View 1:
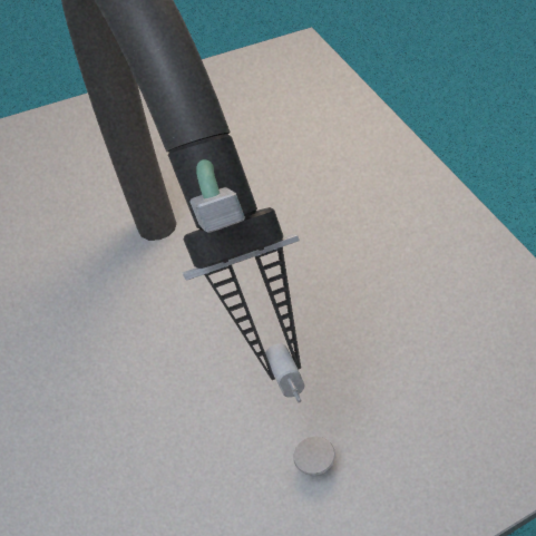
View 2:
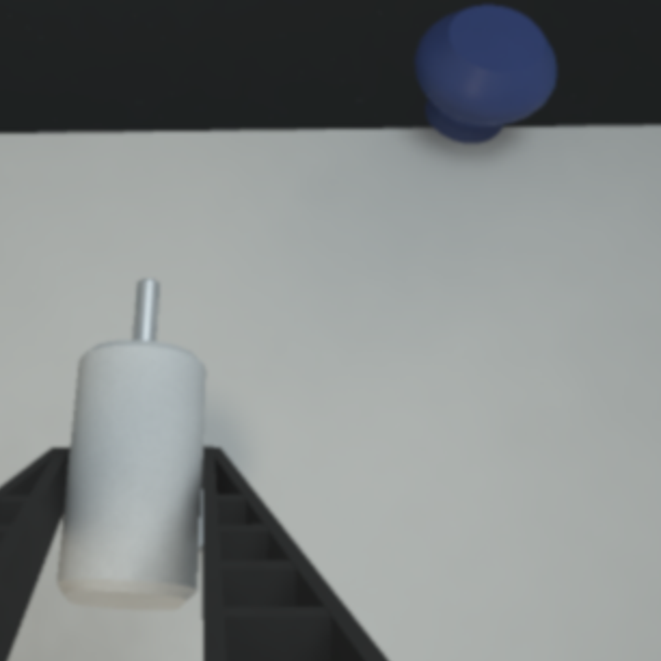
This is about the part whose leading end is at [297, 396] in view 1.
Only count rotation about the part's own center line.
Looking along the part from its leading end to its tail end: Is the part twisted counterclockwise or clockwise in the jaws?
Counterclockwise

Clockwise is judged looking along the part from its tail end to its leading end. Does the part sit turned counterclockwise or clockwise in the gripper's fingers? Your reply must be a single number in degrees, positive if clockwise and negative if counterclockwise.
6
